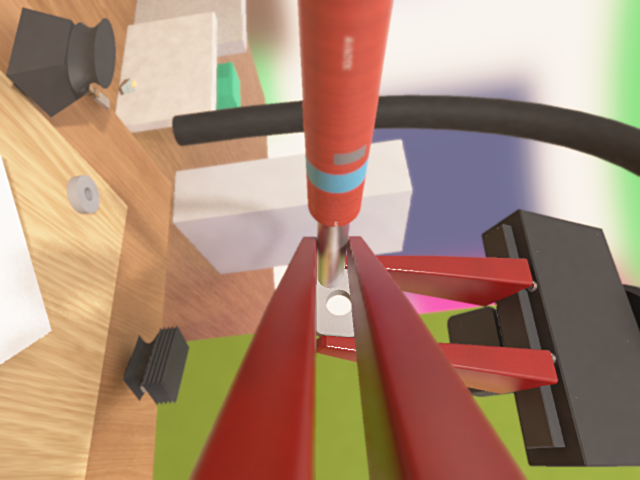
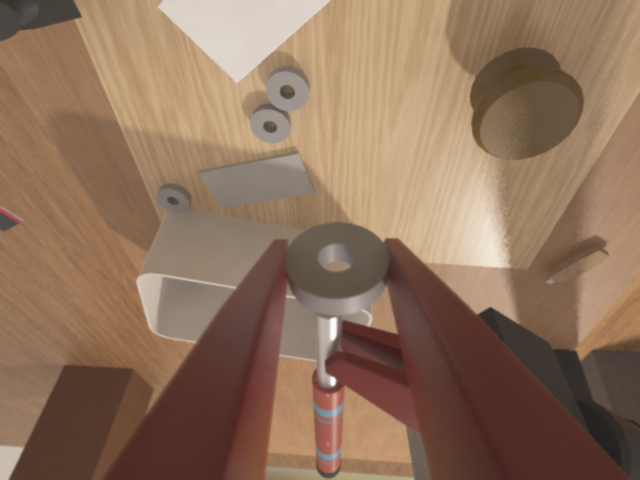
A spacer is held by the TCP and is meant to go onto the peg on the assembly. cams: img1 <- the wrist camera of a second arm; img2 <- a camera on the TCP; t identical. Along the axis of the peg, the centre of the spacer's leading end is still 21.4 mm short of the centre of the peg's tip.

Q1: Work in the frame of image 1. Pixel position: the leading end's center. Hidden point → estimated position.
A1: x=339, y=302
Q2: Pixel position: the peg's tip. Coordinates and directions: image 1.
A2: x=330, y=275
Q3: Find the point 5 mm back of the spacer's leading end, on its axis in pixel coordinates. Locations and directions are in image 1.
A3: x=339, y=305
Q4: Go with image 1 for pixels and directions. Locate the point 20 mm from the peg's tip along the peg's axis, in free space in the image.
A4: x=329, y=295
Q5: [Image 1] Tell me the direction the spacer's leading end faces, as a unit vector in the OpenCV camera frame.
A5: [-0.03, -0.43, -0.90]
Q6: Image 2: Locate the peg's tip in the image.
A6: x=328, y=307
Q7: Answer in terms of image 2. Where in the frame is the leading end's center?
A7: x=337, y=274
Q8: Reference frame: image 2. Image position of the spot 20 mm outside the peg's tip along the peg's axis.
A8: x=328, y=267
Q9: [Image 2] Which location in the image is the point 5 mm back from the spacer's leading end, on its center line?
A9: x=336, y=263
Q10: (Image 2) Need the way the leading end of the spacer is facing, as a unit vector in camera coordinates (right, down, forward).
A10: [0.05, 0.70, 0.71]
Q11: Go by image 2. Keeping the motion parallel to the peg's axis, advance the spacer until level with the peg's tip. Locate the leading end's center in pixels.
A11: x=336, y=317
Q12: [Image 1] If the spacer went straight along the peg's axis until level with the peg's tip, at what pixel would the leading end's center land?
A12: x=341, y=282
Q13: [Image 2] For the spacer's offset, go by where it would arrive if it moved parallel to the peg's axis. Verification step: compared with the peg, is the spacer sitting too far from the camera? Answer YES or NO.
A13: NO
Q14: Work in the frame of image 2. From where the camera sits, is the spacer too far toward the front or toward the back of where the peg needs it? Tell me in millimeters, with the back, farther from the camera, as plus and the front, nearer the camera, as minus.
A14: -3.9 mm
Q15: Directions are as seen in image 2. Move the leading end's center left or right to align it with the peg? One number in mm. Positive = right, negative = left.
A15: -2.6
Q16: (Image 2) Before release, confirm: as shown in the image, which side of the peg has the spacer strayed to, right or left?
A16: Right
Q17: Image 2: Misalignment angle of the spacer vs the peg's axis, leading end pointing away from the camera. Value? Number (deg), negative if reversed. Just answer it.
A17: 1
